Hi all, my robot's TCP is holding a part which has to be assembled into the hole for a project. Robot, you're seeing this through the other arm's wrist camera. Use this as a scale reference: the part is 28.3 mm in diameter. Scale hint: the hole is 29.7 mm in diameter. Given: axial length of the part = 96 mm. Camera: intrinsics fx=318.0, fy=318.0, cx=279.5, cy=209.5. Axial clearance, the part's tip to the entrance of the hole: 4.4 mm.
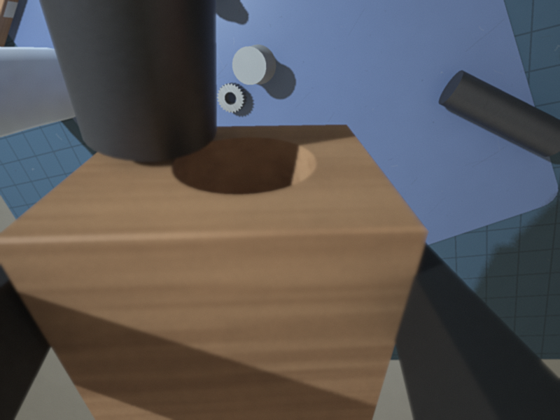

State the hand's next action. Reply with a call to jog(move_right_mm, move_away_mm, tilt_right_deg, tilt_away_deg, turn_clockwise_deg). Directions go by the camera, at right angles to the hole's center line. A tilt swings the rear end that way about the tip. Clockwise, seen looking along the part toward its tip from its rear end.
jog(18.4, -14.2, -4, 11, 0)
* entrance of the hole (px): (245, 160)
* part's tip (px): (153, 127)
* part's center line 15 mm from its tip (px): (142, 56)
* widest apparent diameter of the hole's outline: 144 px
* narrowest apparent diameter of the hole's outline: 57 px
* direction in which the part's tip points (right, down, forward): [-0.12, 0.75, 0.65]
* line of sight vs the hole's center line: 67.4°
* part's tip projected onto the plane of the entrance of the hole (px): (157, 145)
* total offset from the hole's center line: 23.2 mm
